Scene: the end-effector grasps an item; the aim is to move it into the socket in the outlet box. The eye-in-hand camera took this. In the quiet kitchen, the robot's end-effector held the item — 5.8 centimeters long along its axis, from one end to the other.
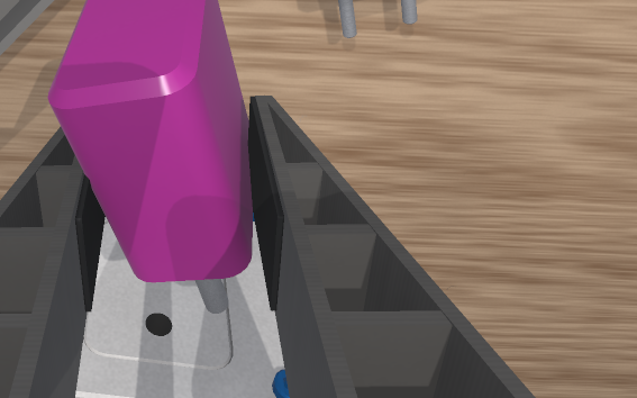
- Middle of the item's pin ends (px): x=219, y=260
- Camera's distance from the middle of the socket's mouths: 13.6 cm
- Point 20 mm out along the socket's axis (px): x=177, y=212
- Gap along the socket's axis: 12.0 mm
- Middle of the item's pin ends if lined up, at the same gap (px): x=169, y=243
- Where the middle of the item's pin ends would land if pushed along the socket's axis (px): x=207, y=302
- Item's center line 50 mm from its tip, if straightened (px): x=289, y=32
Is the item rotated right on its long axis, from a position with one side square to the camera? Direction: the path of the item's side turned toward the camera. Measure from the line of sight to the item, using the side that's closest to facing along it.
No
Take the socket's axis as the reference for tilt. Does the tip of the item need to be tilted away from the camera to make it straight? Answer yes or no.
no
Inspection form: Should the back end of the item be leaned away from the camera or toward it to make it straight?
The back end should be leaned 14.1° away from the camera.
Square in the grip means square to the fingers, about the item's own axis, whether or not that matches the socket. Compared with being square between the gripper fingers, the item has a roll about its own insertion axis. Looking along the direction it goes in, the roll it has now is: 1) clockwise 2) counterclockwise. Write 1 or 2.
1
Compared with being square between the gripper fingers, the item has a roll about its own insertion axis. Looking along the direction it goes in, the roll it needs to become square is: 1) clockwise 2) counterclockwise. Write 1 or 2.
2
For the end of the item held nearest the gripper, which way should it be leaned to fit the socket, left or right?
right
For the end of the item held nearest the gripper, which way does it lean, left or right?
left
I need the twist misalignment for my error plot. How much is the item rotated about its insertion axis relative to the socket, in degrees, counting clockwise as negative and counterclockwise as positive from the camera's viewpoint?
-6.9°
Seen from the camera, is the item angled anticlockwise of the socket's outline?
No
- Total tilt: 26.6°
